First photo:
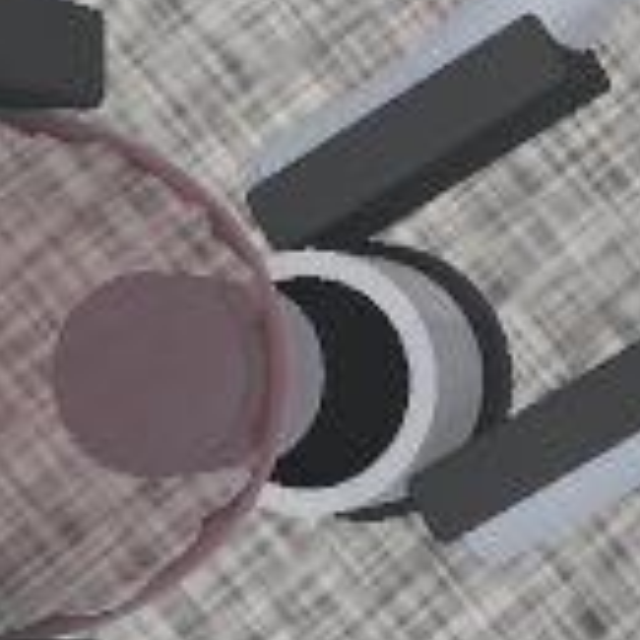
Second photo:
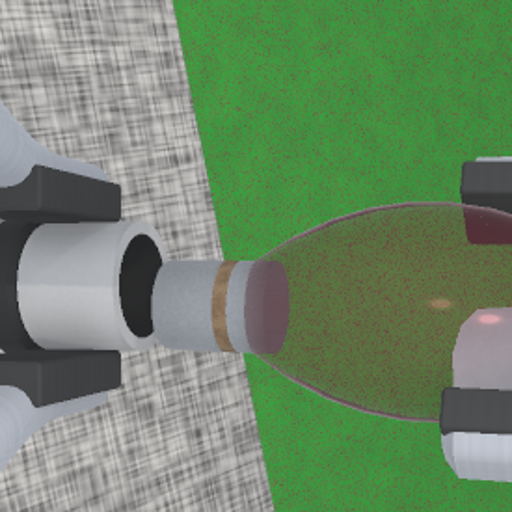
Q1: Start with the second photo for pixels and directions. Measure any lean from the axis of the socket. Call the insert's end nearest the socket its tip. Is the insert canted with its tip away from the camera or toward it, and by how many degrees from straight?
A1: Tip toward the camera, 2°

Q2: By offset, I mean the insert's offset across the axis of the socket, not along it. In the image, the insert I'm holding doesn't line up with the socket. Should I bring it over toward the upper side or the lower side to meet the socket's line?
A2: upper

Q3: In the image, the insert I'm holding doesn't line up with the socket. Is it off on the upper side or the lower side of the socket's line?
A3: lower

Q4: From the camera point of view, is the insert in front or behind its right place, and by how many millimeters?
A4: Behind, 4.0 mm

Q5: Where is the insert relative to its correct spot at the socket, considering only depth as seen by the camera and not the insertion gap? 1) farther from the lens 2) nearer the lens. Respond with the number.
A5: 1
